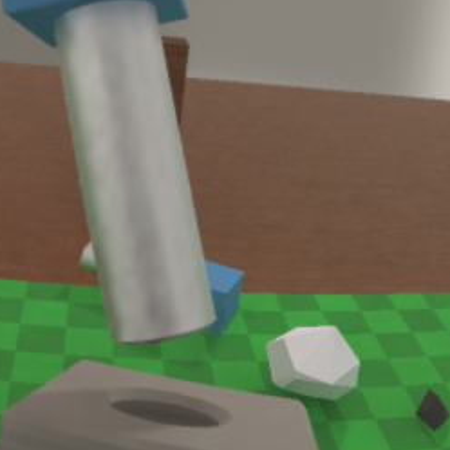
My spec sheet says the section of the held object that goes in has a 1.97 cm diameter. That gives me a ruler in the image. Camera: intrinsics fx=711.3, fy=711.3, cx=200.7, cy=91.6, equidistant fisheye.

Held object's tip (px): (164,332)
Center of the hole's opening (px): (166,406)
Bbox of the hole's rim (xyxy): [111, 390, 221, 423]
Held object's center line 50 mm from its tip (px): (113,68)
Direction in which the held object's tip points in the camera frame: [0.19, 0.97, -0.15]
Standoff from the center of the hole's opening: 13 mm
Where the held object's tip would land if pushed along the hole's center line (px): (152,397)
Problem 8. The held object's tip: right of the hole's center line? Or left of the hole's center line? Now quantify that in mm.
Left, 3 mm
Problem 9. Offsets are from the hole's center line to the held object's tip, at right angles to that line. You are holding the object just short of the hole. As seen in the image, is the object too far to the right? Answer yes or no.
No
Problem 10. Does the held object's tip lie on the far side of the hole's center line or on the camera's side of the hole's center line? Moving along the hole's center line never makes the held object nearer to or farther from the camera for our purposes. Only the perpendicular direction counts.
Far side
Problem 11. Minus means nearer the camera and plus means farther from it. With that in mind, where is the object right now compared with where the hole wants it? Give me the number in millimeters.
+5 mm
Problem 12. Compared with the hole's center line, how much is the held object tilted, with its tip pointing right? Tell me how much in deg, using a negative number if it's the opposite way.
21
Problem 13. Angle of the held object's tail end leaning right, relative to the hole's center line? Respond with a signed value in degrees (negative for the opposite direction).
-21
